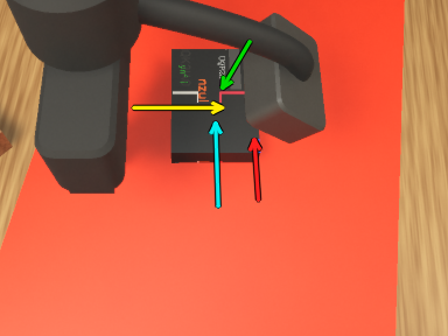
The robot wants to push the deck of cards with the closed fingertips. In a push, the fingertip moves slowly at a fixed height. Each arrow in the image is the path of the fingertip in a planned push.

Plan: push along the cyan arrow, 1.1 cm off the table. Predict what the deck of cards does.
It slides along with almost no turn.
